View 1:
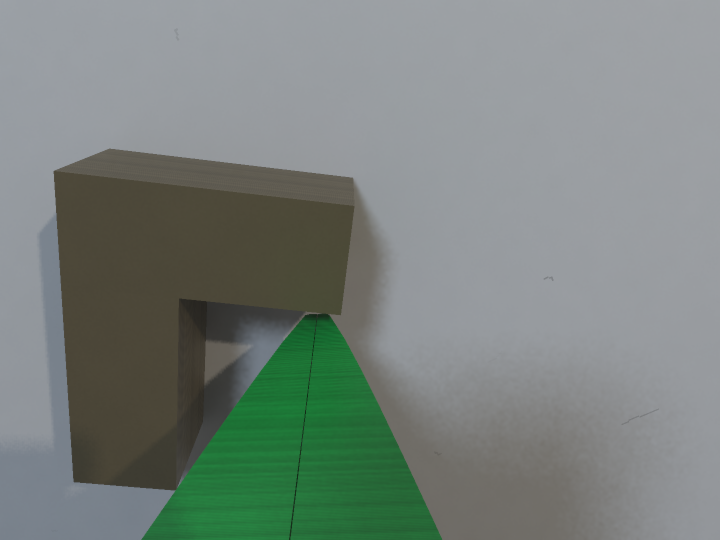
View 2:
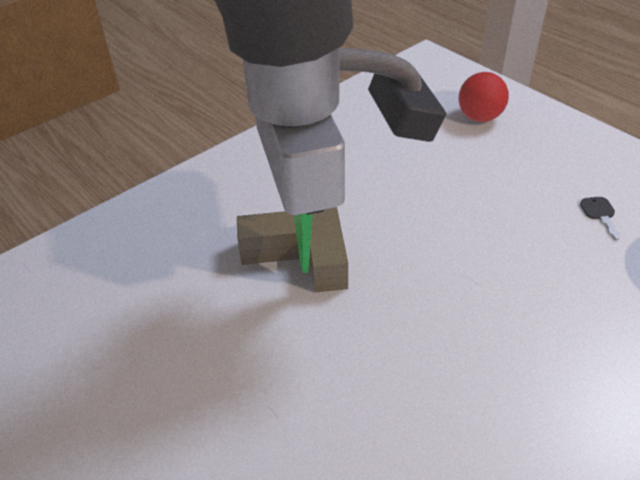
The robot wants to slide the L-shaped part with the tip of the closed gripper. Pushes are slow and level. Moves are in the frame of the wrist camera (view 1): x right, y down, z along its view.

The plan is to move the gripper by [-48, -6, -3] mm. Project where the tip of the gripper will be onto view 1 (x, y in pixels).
[141, 300]

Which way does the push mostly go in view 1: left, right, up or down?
left

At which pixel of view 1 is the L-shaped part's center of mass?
[182, 294]

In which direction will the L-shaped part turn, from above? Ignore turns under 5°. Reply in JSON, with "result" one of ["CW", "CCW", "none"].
{"result": "none"}

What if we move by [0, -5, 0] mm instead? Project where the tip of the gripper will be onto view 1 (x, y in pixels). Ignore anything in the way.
[317, 303]

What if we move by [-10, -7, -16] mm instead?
[273, 298]

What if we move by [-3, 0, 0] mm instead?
[307, 318]
